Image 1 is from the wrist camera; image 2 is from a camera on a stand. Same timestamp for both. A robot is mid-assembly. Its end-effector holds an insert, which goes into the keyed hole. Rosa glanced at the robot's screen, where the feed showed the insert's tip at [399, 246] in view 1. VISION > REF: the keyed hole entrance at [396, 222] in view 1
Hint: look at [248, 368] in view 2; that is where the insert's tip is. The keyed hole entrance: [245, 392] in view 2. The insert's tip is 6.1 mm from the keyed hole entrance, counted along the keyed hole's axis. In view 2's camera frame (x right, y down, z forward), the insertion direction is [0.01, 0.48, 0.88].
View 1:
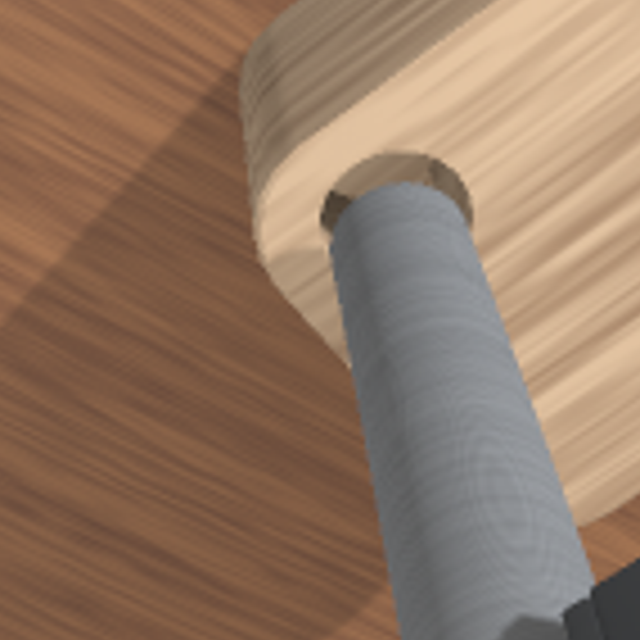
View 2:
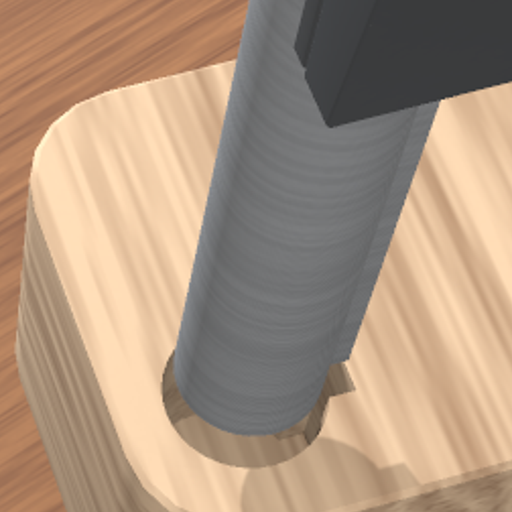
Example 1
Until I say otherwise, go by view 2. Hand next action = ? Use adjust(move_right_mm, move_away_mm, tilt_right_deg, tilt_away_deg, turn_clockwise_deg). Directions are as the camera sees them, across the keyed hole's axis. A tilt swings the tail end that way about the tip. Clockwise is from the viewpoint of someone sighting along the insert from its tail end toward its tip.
adjust(0.3, 0.5, 0, 0, 0)
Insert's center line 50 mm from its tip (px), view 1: [481, 545]
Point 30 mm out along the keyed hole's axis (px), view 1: [438, 370]
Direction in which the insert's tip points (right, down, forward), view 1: [0.00, -0.36, 0.93]
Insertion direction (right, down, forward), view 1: [0.00, -0.36, 0.93]
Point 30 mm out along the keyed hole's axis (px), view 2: [285, 247]
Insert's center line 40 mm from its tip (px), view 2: [306, 157]
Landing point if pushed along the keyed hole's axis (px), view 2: [241, 395]
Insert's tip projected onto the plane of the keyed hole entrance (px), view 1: [392, 219]
